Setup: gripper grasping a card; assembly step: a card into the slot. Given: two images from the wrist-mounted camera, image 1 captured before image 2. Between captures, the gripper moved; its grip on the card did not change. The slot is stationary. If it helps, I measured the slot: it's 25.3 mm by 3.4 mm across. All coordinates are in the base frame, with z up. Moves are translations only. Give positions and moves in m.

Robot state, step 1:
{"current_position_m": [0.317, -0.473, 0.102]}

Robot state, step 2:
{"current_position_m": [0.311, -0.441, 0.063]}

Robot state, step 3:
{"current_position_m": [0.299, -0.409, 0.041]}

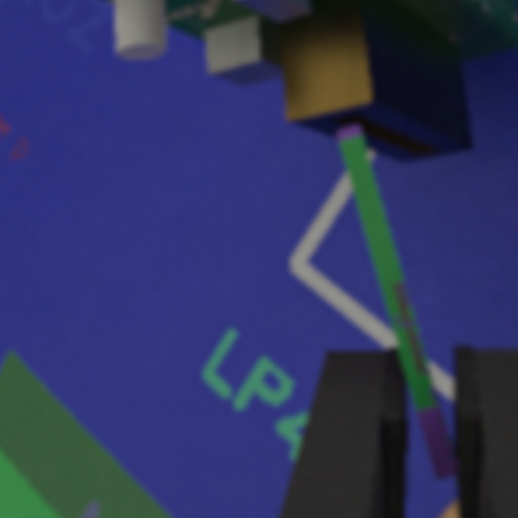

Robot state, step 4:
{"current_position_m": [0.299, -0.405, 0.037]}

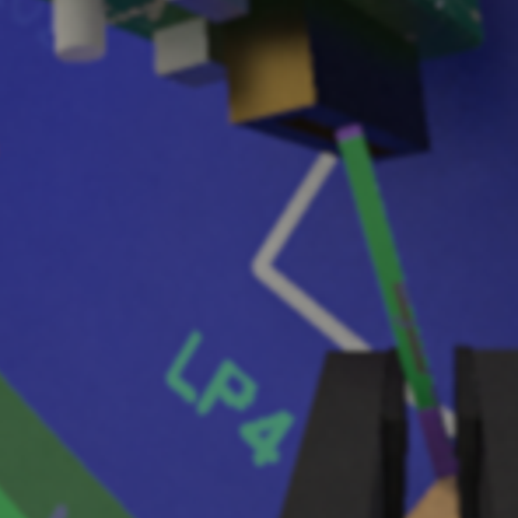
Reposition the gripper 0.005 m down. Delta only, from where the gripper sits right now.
[0.000, 0.000, -0.005]
